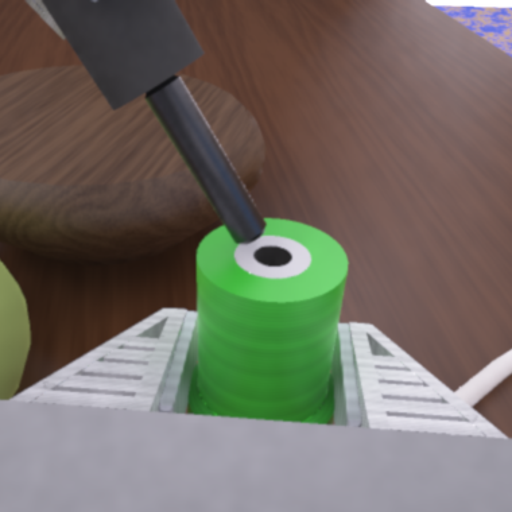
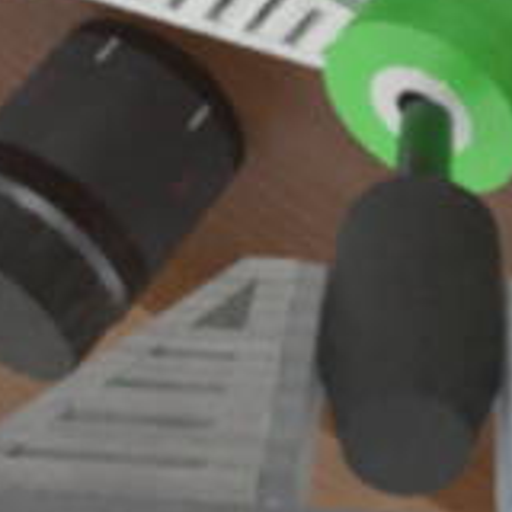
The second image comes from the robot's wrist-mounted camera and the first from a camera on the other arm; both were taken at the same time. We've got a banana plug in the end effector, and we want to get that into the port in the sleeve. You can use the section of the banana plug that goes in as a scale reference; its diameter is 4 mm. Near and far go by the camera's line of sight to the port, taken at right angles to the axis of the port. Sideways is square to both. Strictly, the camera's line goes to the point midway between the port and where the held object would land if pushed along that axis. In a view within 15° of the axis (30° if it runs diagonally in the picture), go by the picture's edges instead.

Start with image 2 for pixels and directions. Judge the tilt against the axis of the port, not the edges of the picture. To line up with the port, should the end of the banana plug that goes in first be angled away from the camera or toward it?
toward
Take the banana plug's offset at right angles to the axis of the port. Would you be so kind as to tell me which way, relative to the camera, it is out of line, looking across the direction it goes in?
Toward the camera
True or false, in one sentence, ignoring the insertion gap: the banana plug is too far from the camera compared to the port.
False, it is not too far from the camera.
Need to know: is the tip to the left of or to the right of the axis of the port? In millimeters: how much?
right, 0.8 mm
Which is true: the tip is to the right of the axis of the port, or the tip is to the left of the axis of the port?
right
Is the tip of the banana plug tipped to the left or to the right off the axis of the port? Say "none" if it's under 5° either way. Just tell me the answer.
left
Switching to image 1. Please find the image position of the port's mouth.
[272, 256]
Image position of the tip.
[253, 237]
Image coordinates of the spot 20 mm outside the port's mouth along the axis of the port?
[287, 67]
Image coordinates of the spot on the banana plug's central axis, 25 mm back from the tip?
[114, 9]
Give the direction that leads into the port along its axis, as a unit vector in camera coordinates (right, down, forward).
[-0.07, 0.77, 0.63]
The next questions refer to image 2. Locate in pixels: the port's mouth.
[420, 111]
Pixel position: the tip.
[426, 121]
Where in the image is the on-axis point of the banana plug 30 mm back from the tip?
[411, 356]
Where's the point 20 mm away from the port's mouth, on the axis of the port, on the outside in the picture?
[280, 308]
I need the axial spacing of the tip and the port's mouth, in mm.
2.0 mm
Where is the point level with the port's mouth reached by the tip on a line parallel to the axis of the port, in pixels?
[439, 103]
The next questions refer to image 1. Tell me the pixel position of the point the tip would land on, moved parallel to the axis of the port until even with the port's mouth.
[252, 252]
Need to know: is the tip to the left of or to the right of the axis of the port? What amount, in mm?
left, 2.2 mm
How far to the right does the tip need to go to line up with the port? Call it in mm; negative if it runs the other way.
2.2
